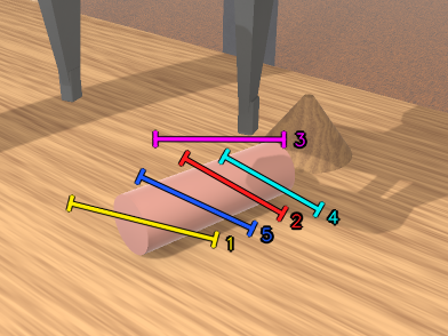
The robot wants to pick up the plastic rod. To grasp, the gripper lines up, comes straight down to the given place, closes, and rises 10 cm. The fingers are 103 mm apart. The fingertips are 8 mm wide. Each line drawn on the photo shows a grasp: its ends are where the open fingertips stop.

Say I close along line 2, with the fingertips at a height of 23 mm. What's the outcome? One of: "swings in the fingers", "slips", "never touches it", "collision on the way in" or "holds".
holds
